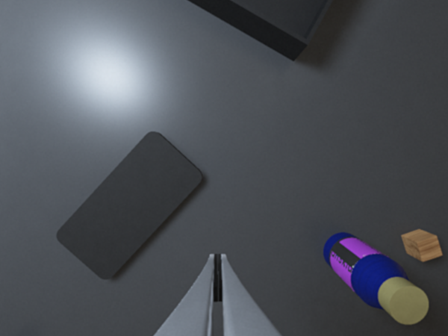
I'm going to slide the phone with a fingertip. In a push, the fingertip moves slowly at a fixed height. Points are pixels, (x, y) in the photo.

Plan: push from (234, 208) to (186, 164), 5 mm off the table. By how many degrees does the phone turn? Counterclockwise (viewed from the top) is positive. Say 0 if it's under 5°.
13
